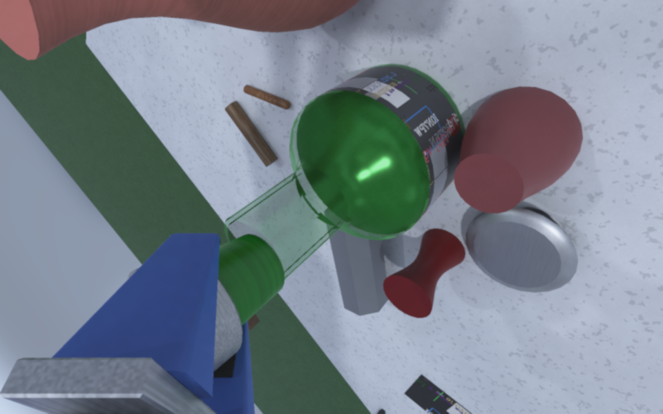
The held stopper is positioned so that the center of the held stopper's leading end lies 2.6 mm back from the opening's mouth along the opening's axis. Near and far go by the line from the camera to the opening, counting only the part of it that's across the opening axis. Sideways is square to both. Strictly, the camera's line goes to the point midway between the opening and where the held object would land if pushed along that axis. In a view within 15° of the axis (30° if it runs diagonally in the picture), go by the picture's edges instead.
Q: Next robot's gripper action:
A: Tilt the held stopper's tail end 6° down in the image and 9° away from the camera, pivoting on its leading end. Shift the held stopper 5.3 mm up in the image and 3.6 mm away from the camera. Then push it straight in.
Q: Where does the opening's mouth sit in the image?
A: [253, 252]
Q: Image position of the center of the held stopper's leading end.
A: [259, 264]
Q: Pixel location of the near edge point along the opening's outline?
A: [265, 241]
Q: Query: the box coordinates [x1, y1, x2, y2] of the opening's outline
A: [227, 221, 279, 280]
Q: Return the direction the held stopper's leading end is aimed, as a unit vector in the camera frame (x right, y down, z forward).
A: [0.58, -0.37, 0.72]
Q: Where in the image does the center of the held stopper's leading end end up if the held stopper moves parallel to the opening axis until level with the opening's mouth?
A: [264, 260]
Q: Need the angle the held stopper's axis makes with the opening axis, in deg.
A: 11
